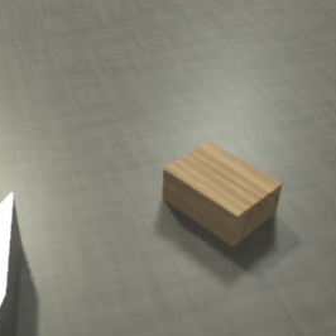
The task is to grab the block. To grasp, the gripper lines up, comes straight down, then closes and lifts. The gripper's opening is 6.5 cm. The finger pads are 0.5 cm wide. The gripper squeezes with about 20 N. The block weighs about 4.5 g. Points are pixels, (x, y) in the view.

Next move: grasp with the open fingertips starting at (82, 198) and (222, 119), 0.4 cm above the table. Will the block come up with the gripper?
No
